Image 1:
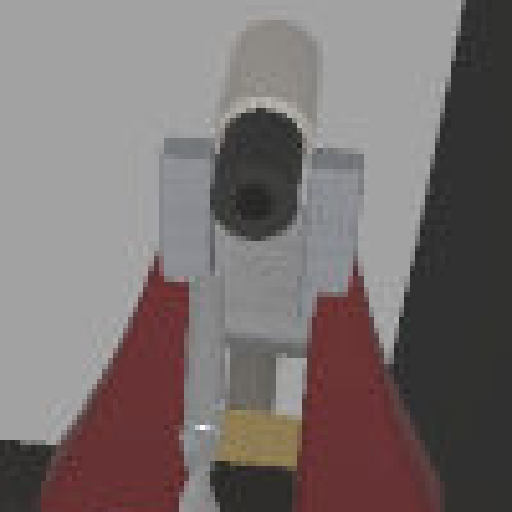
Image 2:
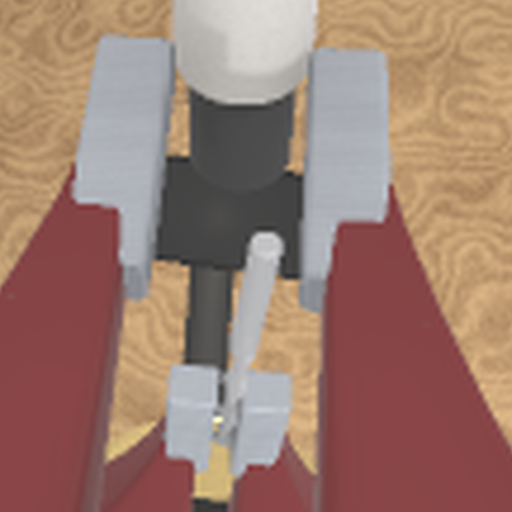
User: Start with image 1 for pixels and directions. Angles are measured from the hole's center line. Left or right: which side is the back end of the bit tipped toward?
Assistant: Right
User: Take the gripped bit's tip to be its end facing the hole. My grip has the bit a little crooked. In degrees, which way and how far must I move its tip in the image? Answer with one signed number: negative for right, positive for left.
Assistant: -5°
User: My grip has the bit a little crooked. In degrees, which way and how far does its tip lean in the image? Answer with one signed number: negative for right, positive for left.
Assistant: 5°
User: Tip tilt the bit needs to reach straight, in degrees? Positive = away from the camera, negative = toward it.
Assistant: +2°
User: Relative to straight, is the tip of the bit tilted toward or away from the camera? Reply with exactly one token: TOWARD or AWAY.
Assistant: TOWARD
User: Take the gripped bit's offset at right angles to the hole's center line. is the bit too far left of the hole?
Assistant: yes
